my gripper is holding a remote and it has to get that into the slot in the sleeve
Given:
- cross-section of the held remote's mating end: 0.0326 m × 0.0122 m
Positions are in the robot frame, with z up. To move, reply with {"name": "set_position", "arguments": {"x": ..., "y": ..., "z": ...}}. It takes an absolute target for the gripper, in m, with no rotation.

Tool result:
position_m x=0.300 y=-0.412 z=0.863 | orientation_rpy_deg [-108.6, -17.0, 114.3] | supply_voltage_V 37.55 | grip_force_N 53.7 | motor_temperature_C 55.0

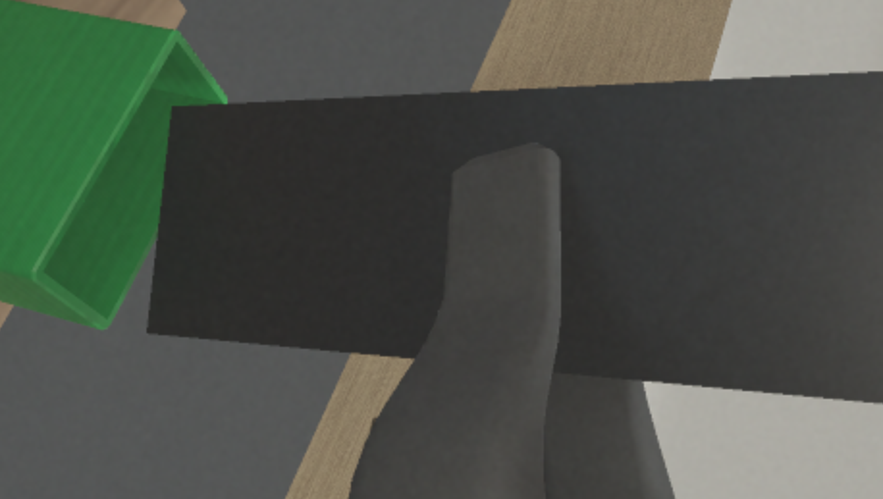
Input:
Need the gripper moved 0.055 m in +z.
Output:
{"name": "set_position", "arguments": {"x": 0.300, "y": -0.412, "z": 0.918}}
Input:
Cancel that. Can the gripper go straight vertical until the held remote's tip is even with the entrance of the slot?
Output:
{"name": "set_position", "arguments": {"x": 0.300, "y": -0.412, "z": 0.856}}
